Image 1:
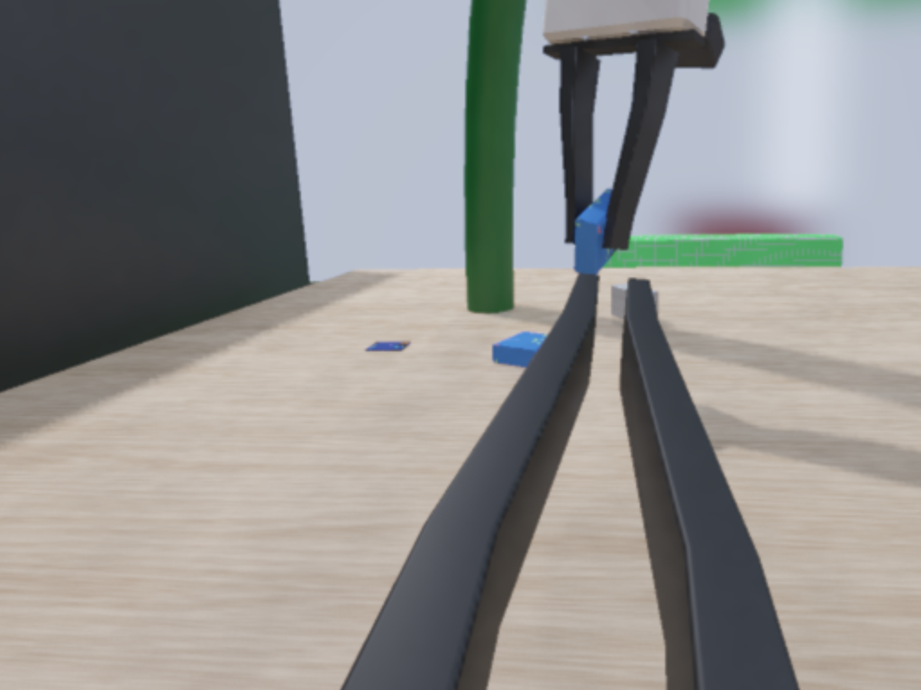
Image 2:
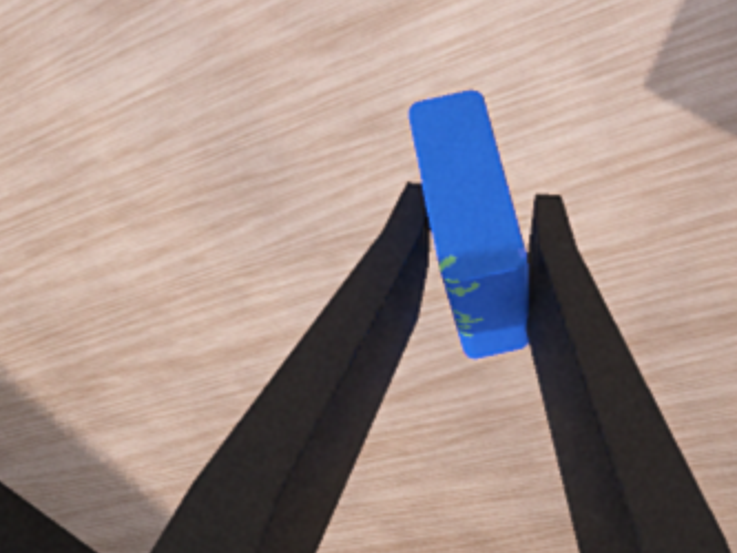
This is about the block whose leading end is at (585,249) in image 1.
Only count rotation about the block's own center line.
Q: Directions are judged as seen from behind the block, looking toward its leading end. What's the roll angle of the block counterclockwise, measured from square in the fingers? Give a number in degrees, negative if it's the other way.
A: 16.6
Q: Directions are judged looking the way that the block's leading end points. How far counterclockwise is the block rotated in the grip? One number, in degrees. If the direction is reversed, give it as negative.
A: 16.6
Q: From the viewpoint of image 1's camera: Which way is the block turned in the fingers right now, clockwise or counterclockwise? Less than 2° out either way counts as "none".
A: Clockwise
